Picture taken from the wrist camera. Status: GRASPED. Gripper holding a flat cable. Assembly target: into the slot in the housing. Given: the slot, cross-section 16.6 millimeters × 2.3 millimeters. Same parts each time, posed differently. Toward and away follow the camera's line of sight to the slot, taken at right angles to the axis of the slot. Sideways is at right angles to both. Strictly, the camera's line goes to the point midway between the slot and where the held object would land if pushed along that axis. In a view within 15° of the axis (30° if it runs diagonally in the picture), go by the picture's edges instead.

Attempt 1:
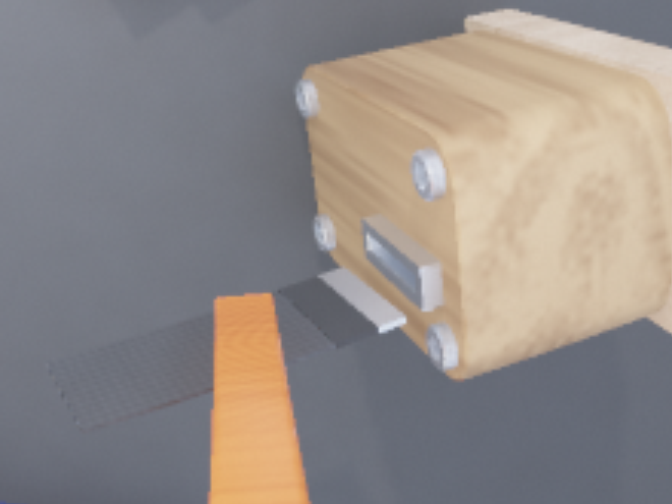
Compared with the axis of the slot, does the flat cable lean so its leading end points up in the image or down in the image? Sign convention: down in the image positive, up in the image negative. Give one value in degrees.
-4

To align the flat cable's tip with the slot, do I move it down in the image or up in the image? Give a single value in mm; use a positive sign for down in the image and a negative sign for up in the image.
-3
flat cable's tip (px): (374, 293)
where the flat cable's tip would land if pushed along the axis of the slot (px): (415, 282)

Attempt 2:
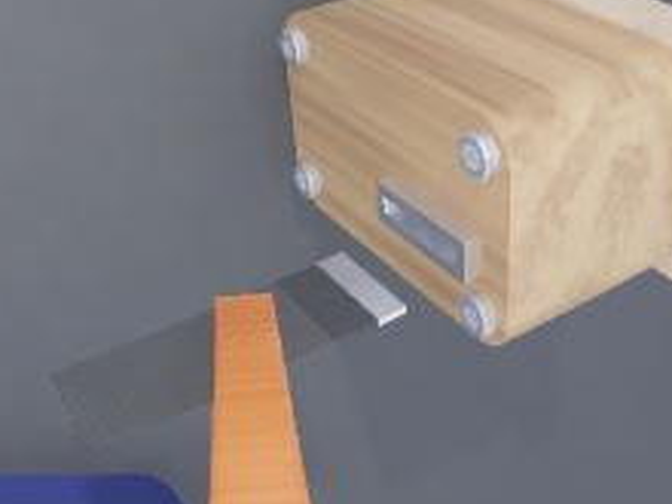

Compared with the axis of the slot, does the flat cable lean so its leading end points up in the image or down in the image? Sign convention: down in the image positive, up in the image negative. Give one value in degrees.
-2

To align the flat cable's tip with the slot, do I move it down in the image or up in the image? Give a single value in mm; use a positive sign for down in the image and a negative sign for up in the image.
-4
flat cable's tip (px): (373, 280)
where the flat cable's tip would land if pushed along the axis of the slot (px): (442, 251)

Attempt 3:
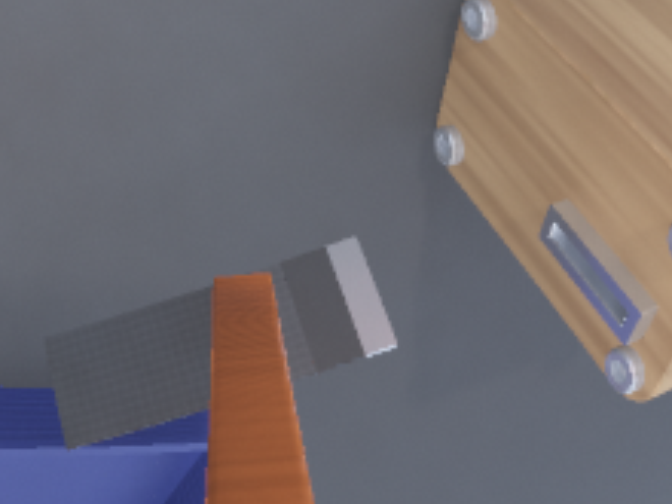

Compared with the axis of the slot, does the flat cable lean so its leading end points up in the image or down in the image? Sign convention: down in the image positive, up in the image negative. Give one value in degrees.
-2

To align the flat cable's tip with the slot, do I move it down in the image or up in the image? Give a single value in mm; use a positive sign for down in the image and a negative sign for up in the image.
7
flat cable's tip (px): (376, 290)
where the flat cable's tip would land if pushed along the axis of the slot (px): (555, 231)

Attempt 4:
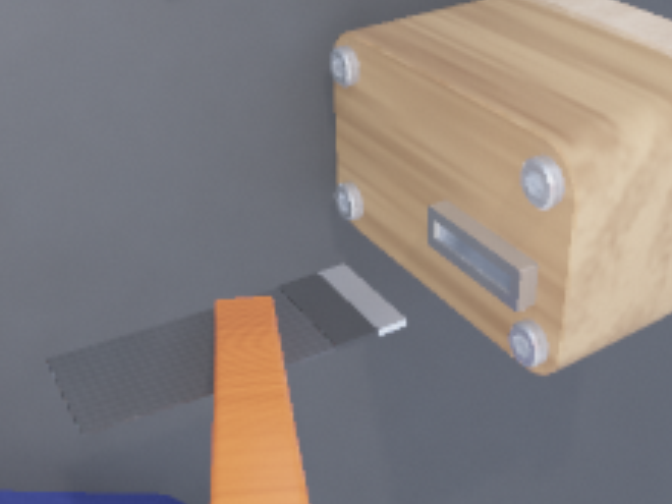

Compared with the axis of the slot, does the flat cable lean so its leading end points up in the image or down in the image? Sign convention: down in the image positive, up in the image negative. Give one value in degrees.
0

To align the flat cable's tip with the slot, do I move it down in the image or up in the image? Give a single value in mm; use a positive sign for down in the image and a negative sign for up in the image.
0
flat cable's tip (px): (374, 293)
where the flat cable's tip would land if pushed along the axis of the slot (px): (471, 257)

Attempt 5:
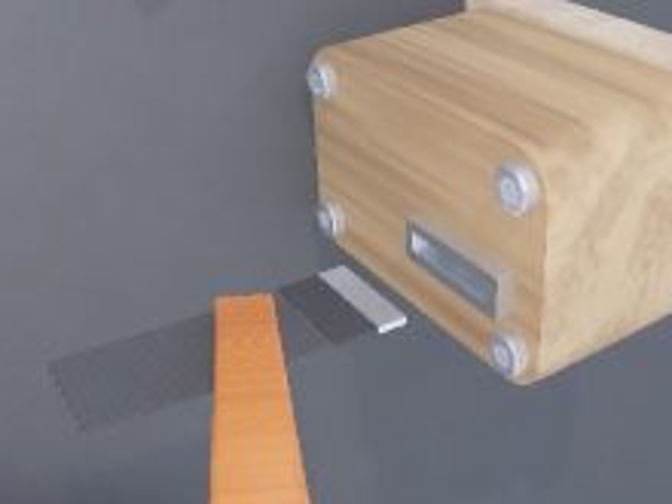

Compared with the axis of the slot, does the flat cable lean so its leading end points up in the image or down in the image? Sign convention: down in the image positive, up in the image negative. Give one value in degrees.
0

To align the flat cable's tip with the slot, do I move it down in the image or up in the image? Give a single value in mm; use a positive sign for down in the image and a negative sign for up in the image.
0
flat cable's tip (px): (373, 293)
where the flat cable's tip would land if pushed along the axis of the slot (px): (449, 264)

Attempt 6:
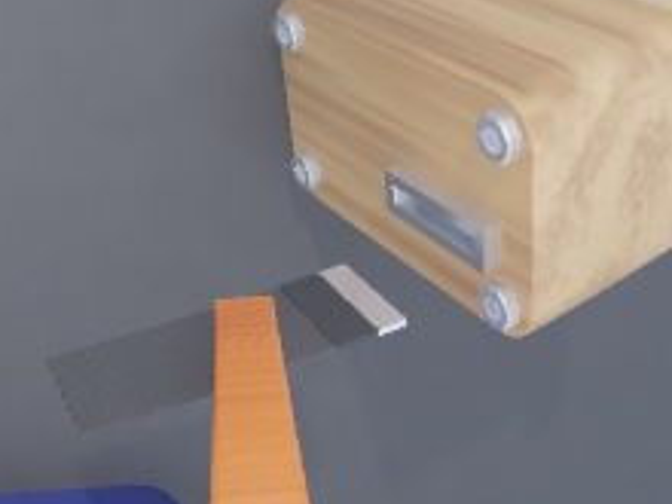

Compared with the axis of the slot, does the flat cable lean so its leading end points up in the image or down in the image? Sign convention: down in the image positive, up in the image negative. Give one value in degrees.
5

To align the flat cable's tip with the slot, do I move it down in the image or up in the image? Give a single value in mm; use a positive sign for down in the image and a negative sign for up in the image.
-5
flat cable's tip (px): (374, 293)
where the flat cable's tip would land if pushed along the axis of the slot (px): (434, 264)

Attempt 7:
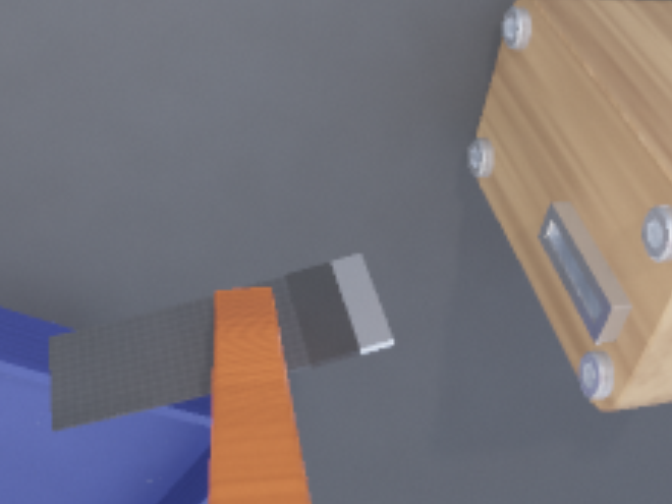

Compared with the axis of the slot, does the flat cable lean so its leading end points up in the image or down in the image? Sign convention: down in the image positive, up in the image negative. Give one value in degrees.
-14

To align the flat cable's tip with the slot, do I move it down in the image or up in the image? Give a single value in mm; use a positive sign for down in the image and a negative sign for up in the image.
-2
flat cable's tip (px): (377, 296)
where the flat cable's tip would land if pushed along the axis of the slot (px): (574, 283)

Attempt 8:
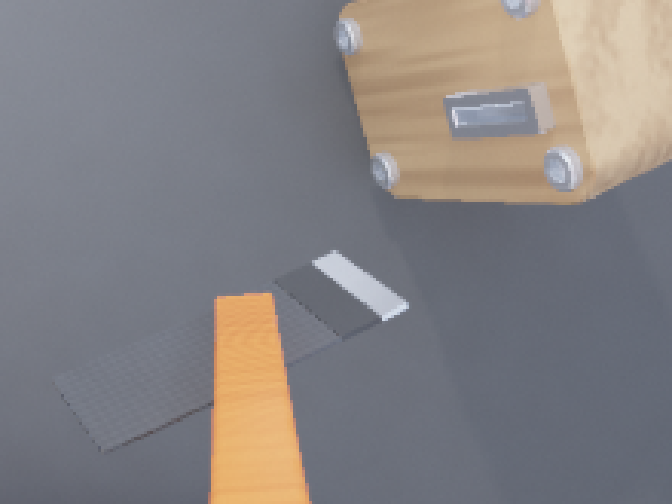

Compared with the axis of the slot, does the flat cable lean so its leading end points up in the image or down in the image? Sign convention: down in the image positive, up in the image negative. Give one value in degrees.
-4

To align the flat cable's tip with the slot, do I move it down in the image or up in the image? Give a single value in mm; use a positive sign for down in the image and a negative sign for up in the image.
-15
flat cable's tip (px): (369, 278)
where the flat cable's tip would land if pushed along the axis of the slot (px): (524, 211)
